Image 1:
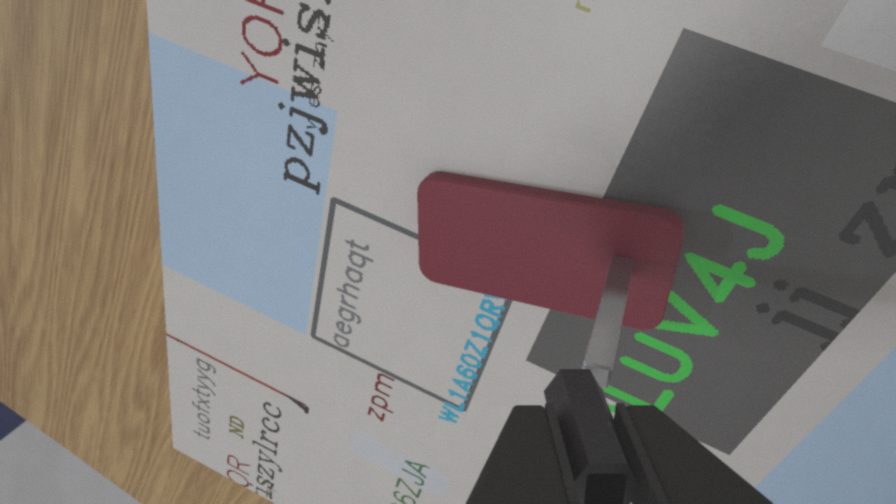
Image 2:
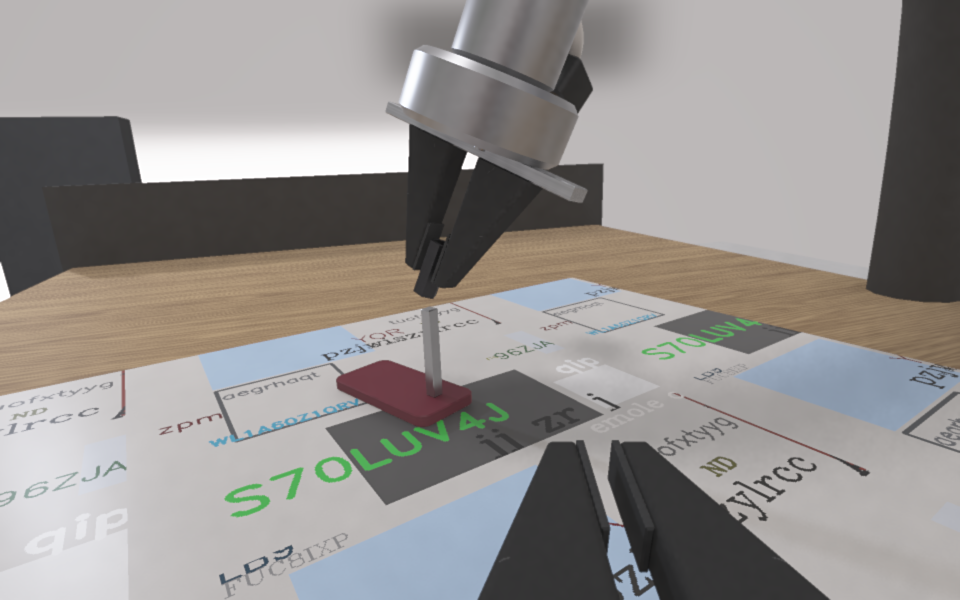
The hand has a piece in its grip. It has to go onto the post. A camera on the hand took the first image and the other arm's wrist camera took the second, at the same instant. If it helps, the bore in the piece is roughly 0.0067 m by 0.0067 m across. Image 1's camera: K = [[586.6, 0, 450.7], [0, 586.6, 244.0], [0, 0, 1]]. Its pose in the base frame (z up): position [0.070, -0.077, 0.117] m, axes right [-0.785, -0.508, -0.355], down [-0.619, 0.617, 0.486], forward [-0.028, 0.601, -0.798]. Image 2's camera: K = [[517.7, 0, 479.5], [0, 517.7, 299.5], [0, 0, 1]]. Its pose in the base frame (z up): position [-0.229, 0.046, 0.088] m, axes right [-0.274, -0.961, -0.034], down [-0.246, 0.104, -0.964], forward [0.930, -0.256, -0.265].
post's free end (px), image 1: [595, 376]
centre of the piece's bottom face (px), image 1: [572, 390]
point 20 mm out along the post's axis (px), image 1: [579, 444]
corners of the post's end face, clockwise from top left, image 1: [585, 364], [609, 370], [605, 388], [582, 381]
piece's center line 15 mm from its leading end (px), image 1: [587, 436]
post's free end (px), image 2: [429, 308]
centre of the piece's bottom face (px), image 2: [424, 293]
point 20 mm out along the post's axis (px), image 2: [426, 270]
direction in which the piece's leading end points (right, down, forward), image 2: [-0.35, 0.87, 0.34]
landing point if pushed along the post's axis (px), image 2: [425, 306]
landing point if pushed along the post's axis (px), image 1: [578, 368]
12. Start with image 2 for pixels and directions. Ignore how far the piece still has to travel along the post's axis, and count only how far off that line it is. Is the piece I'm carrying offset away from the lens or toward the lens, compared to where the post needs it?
It's offset away from the lens.
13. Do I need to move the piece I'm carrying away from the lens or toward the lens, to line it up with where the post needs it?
I need to move it toward the lens.
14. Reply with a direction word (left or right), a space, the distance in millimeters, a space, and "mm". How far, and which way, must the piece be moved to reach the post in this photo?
right 1.9 mm
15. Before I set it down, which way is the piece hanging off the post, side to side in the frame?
Left
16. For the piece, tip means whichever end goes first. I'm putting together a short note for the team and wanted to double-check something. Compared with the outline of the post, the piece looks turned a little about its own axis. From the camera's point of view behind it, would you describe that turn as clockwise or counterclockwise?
Counterclockwise
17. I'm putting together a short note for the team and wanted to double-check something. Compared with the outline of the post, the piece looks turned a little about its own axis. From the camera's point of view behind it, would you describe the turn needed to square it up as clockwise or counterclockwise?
Clockwise
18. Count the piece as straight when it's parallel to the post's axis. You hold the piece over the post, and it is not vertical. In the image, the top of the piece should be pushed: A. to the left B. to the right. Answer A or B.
A
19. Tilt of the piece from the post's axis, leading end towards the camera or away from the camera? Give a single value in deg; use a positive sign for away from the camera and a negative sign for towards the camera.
8.5
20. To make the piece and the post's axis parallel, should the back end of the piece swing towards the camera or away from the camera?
away
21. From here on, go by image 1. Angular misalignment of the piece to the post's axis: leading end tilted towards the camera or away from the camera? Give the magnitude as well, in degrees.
12.4° away
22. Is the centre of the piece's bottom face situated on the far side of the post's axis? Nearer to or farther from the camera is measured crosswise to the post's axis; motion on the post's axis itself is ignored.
no
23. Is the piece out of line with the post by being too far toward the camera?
Yes
